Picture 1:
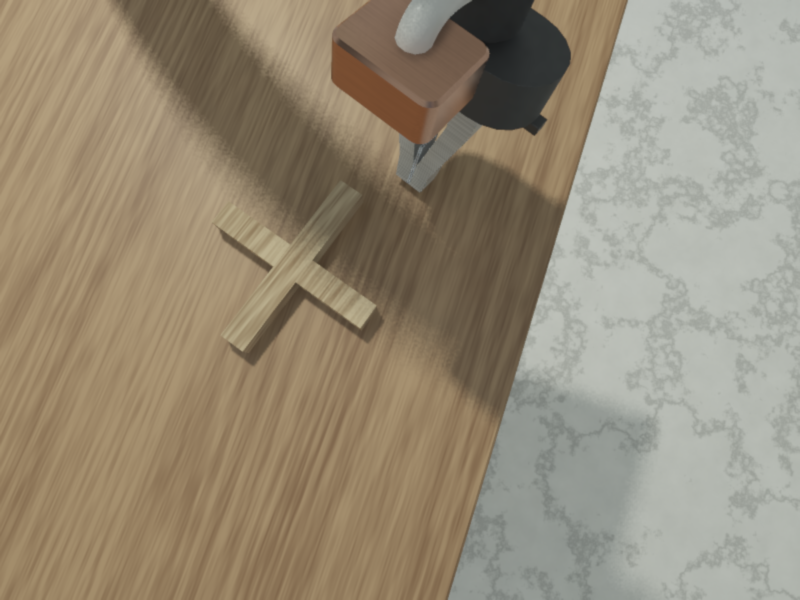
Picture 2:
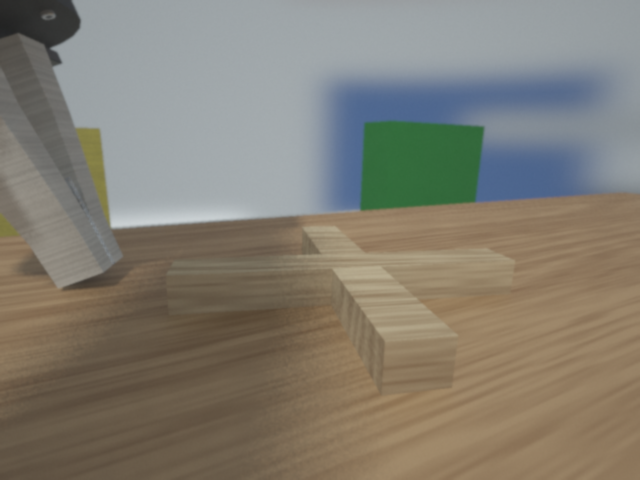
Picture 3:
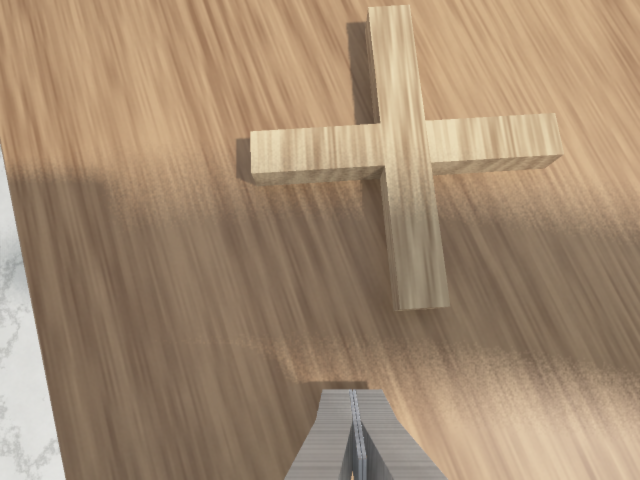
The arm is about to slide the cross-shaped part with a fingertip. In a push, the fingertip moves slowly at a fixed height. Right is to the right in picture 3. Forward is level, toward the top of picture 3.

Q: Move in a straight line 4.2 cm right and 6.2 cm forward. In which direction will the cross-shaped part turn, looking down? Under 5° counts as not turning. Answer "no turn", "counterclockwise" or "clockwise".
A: counterclockwise

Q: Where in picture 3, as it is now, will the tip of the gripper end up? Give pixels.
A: (456, 243)

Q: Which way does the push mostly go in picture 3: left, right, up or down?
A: up

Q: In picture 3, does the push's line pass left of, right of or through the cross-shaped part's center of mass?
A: Right of it

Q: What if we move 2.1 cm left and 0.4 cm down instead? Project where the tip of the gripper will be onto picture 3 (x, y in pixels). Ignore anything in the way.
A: (294, 410)

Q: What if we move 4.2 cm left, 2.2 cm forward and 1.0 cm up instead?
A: (231, 350)

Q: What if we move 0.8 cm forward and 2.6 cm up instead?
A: (357, 400)
